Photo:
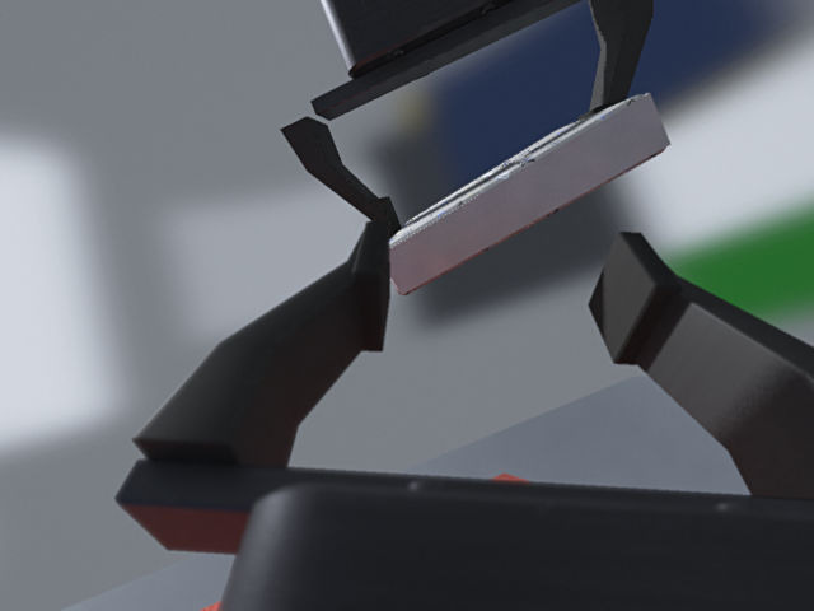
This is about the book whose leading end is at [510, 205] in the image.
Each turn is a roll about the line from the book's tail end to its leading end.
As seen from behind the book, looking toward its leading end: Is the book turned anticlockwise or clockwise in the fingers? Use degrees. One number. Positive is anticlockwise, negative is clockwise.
-9.6
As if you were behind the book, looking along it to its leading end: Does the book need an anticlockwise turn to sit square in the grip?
yes
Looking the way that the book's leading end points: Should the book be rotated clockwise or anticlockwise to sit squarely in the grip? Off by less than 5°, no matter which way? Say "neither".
anticlockwise
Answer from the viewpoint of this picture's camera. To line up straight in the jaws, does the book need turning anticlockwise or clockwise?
clockwise
